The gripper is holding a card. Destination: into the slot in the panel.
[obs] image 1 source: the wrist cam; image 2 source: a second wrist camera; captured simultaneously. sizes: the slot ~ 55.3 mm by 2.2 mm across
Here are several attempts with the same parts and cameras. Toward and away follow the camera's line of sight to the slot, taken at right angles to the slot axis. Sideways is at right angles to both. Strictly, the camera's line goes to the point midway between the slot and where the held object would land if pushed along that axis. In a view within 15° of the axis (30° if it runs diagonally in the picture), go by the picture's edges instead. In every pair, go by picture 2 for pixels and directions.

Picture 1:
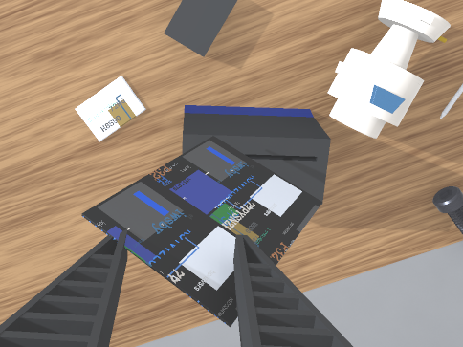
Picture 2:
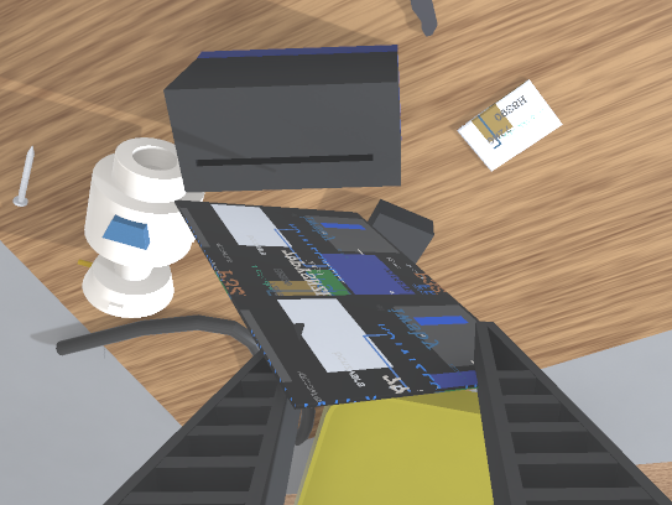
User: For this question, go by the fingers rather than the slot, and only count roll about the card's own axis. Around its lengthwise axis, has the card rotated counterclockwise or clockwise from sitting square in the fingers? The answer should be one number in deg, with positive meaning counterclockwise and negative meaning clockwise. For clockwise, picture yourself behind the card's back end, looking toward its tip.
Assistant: -18
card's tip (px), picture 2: [272, 207]
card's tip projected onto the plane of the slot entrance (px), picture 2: [286, 172]
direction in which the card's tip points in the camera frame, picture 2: [-0.49, -0.39, 0.78]

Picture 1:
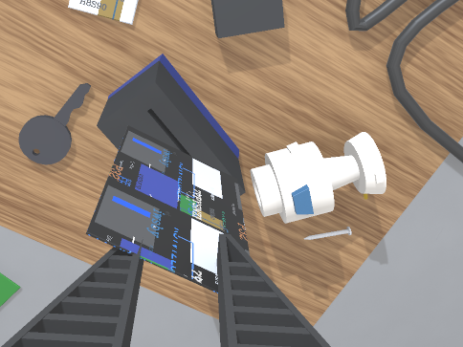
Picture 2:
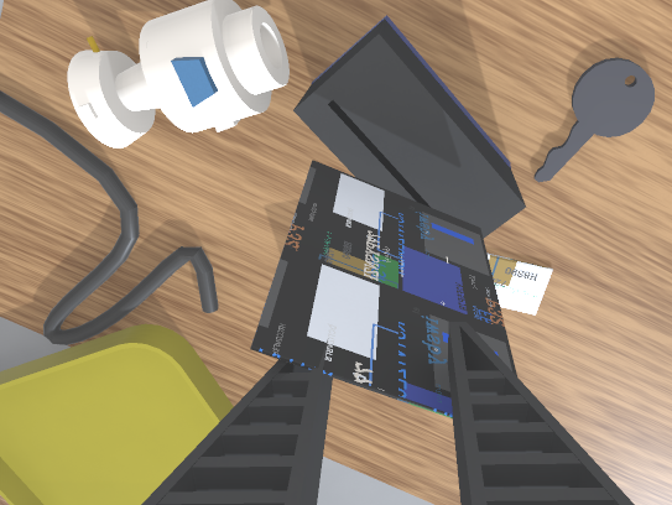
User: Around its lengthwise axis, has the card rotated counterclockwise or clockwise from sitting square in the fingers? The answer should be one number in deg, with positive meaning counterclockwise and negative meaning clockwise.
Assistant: -25
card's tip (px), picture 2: [398, 195]
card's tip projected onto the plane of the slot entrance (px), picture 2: [398, 185]
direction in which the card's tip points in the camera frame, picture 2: [0.00, -0.44, 0.90]

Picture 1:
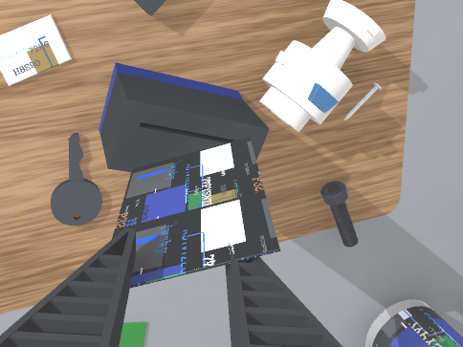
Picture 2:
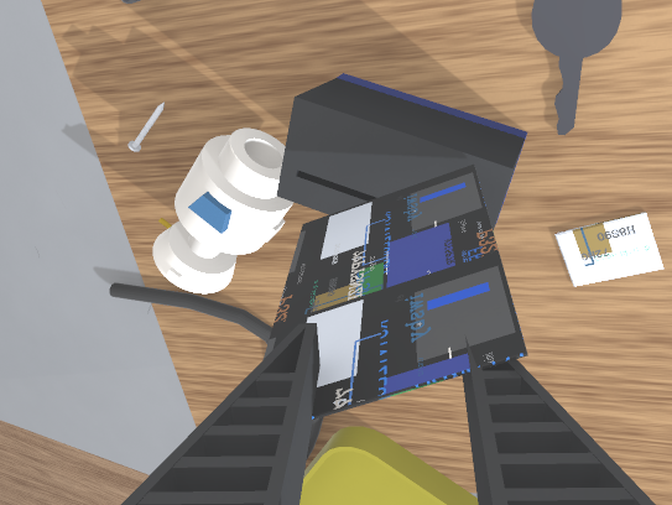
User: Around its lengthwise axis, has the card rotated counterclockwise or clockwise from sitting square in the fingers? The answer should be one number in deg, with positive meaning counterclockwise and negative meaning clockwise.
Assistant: 20
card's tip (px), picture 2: [387, 195]
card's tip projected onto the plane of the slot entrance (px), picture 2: [394, 187]
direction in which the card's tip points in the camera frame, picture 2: [0.00, -0.44, 0.90]
